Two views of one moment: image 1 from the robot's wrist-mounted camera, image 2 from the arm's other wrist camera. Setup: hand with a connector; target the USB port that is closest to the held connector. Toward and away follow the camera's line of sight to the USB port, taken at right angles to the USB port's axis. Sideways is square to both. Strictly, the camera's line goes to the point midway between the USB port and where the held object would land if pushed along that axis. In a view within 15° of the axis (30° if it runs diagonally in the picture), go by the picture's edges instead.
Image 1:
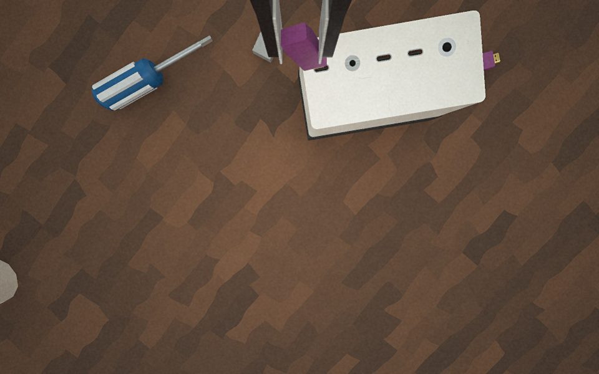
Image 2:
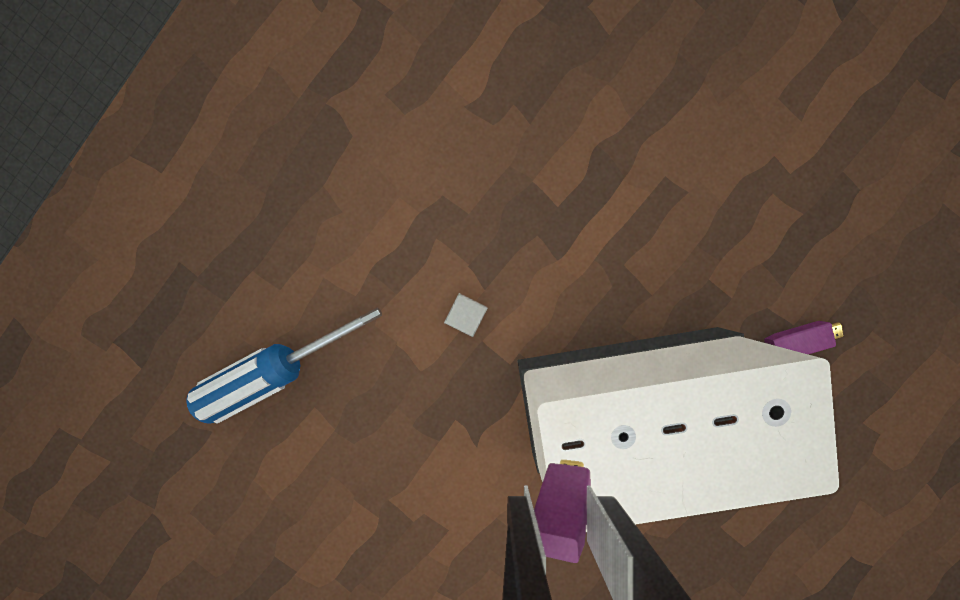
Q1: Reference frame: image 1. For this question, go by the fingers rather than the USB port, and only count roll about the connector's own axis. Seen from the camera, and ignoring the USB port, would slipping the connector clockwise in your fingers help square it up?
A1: Yes

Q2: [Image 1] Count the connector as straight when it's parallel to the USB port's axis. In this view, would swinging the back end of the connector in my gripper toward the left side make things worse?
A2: Yes

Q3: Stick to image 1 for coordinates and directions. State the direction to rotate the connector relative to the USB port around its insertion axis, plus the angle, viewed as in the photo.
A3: counterclockwise, 5°

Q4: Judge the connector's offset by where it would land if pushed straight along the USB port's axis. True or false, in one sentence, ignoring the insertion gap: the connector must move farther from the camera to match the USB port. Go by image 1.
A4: True, it must move farther from the camera.

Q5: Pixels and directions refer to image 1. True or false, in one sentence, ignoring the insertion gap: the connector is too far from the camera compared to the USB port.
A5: False, it is not too far from the camera.

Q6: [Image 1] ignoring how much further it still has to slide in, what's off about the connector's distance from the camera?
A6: it's too close

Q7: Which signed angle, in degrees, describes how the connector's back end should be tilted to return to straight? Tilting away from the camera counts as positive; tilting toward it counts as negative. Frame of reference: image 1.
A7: +8°

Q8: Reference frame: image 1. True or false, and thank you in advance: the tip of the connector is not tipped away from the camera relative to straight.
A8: False

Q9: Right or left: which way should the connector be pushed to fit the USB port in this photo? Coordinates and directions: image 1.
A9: It should be pushed to the right.

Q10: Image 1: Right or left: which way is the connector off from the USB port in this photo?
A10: It's off to the left.

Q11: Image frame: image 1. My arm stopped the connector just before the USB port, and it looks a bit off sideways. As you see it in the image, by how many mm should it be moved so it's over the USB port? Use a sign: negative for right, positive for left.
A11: -2.1 mm
